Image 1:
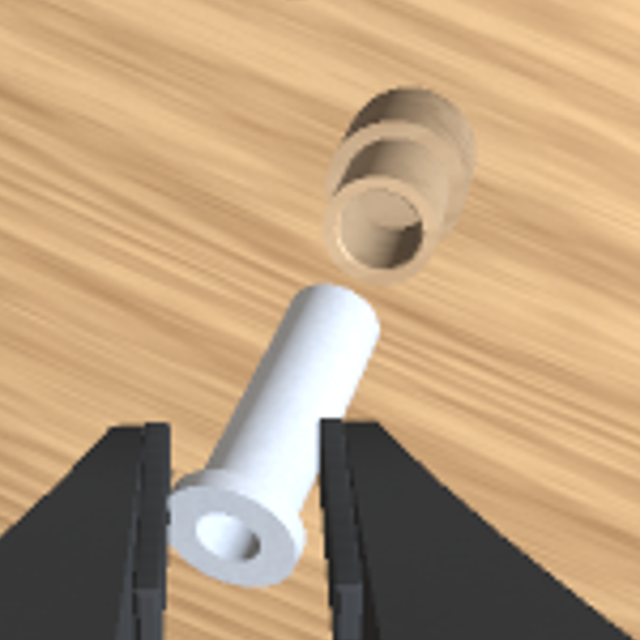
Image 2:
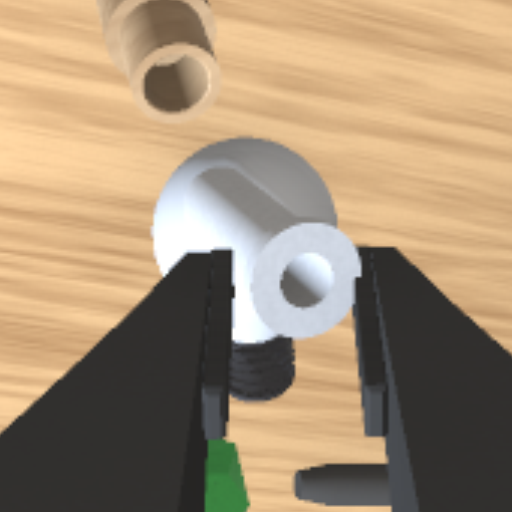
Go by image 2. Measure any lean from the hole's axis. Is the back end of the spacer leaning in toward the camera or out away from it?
toward
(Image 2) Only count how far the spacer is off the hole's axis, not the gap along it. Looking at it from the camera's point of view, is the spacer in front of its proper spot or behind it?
behind
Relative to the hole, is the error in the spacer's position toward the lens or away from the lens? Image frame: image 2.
Away from the lens
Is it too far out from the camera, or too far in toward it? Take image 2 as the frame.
Too far out from the camera, 1 mm.
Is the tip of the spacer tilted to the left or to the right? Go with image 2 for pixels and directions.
The tip is tilted to the left.
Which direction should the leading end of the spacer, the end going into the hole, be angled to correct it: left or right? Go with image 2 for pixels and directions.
right
